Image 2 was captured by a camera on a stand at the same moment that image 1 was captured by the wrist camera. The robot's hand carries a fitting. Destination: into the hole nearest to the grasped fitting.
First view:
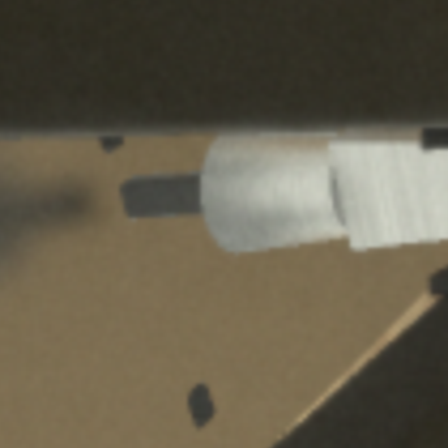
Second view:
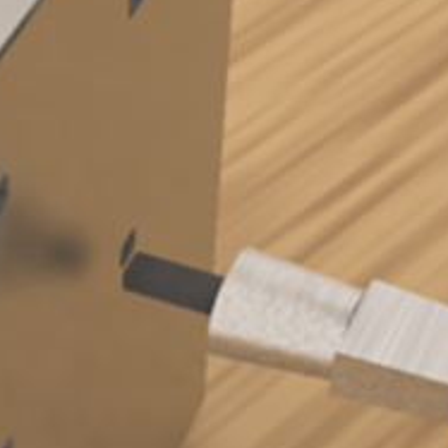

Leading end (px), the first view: (132, 196)
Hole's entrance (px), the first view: (109, 129)
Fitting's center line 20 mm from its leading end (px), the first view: (330, 186)
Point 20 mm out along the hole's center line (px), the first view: (302, 108)
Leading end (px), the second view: (130, 270)
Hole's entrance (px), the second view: (128, 247)
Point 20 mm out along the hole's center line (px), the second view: (319, 296)
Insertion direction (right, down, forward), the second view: [-0.95, -0.26, 0.18]
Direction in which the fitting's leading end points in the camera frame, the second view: [-0.93, -0.29, 0.22]
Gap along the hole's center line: 2.5 mm
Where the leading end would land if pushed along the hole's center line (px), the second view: (106, 264)
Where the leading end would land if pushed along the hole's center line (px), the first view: (108, 199)
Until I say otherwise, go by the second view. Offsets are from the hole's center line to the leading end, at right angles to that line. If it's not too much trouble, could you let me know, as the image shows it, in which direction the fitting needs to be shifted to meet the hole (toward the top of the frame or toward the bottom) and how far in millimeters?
Toward the top of the frame, 2.1 mm
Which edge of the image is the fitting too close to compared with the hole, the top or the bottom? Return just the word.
bottom
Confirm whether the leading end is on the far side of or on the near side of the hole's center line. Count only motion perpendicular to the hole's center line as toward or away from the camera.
Near side
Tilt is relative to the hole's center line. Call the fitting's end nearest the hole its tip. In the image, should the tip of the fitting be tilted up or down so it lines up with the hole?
down
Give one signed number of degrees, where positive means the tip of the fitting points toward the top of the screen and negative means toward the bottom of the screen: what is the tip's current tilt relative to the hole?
2
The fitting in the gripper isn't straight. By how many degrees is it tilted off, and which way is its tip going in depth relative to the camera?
2°, tip away from the camera
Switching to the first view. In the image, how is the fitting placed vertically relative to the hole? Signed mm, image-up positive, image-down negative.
-7.0 mm
